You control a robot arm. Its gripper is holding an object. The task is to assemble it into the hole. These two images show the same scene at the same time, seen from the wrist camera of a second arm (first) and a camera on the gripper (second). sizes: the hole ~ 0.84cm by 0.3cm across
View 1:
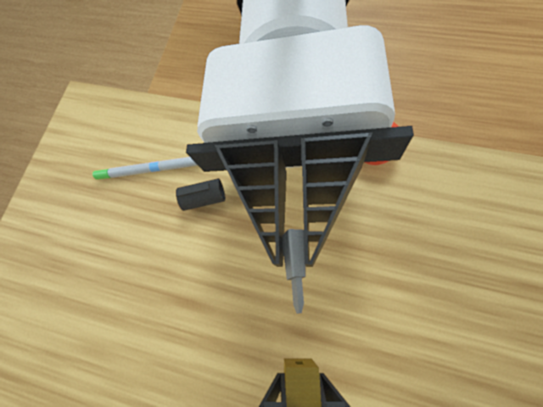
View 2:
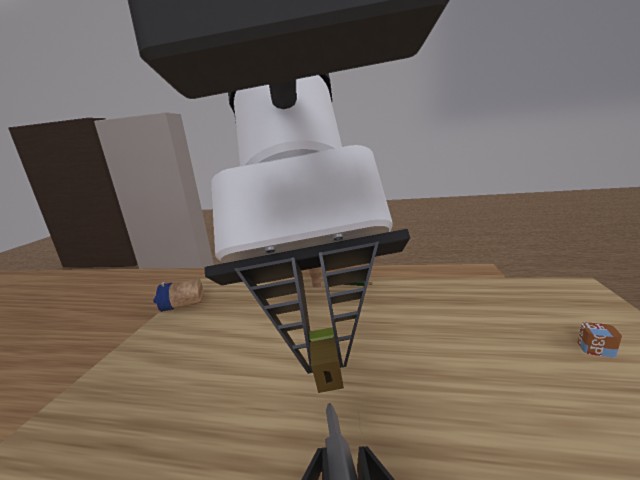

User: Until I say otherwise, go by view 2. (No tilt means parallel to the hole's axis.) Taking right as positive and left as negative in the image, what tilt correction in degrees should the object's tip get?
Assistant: 3°
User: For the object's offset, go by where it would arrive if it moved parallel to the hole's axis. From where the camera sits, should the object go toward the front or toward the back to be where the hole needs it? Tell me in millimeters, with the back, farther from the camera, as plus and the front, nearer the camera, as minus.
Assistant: +6.0 mm
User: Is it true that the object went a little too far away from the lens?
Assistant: No
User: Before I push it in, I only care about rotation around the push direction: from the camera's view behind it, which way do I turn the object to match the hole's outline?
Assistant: Clockwise
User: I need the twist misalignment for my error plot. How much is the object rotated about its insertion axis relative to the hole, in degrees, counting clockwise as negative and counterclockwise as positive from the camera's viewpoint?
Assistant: 15°
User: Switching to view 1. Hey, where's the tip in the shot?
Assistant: (299, 313)
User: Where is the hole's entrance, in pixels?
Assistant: (299, 362)
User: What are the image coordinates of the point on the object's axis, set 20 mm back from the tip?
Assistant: (294, 264)
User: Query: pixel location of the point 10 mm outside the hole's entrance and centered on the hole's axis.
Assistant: (298, 335)
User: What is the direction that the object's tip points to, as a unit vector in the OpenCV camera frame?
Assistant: [0.04, 0.90, -0.43]
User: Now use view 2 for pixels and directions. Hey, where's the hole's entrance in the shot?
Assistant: (328, 377)
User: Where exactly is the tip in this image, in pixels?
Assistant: (330, 405)
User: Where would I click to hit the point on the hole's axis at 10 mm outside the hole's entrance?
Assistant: (330, 396)
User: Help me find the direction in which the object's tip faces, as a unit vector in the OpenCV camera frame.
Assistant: [-0.13, -0.47, 0.87]
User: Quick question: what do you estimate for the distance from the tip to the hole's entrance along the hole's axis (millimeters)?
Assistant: 18.4
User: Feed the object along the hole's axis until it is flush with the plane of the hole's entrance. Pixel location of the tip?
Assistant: (326, 368)
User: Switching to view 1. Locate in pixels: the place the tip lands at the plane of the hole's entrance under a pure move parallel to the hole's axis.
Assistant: (300, 365)
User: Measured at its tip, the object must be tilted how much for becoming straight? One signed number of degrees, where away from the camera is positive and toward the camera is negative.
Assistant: +3°
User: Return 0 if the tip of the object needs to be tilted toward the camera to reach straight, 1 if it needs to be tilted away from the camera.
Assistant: 1
